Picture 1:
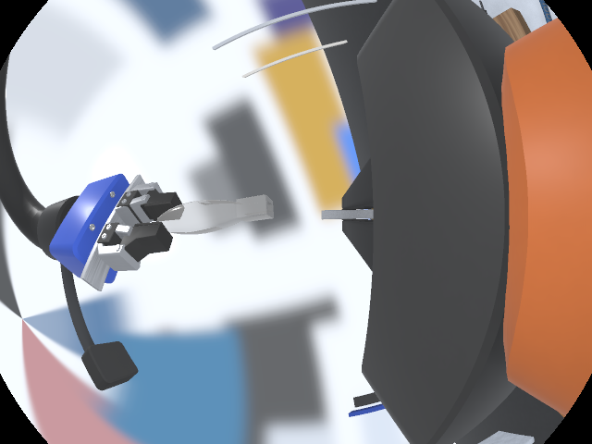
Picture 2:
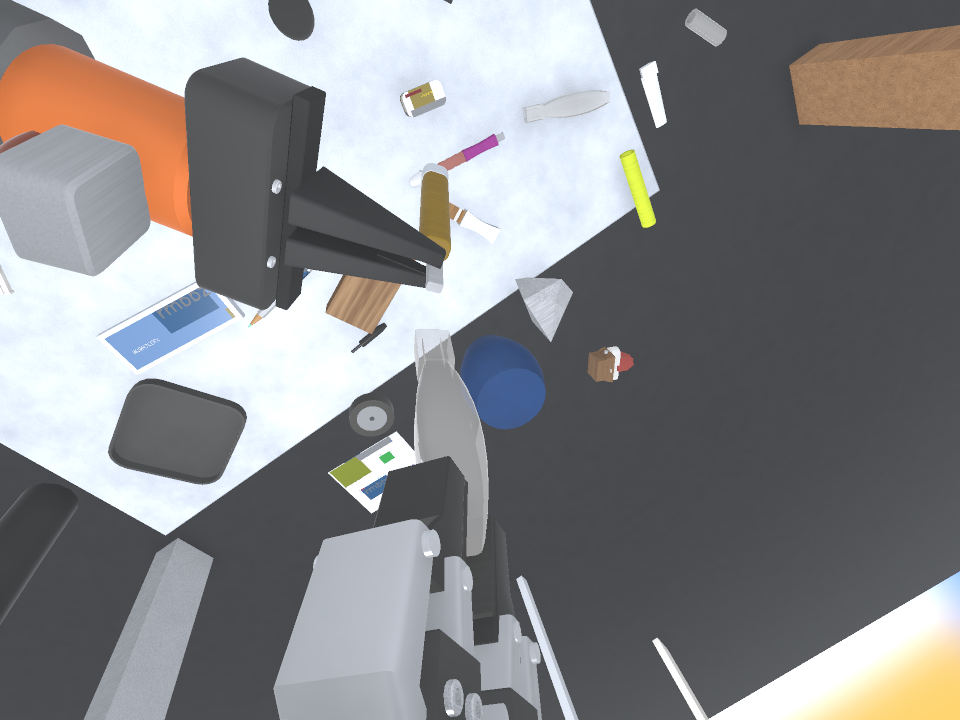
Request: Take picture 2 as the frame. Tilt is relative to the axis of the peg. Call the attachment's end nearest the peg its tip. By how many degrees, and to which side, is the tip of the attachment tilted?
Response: 6.2° to the left
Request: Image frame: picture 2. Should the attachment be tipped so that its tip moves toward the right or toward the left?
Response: Its tip should move toward the right.
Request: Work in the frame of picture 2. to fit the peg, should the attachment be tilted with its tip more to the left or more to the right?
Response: right
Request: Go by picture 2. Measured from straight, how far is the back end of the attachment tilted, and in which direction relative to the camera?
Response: 4.6°, toward the camera
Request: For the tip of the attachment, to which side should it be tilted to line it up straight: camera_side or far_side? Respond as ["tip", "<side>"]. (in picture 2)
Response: ["tip", "camera_side"]
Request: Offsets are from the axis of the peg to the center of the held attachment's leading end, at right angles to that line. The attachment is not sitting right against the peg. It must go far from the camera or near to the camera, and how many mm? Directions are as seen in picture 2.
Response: Near to the camera, by 4.7 mm.
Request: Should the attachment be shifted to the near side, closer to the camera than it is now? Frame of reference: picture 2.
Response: Yes
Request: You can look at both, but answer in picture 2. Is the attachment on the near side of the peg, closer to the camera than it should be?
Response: No
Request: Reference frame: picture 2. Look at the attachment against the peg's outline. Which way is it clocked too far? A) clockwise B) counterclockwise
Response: B
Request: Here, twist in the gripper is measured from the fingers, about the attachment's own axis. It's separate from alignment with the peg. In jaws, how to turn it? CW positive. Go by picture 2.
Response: -30.1°
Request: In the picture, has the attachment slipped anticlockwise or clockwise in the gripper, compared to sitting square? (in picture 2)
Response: clockwise
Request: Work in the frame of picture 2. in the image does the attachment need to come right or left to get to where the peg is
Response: right
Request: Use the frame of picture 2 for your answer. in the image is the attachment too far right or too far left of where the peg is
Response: too far left
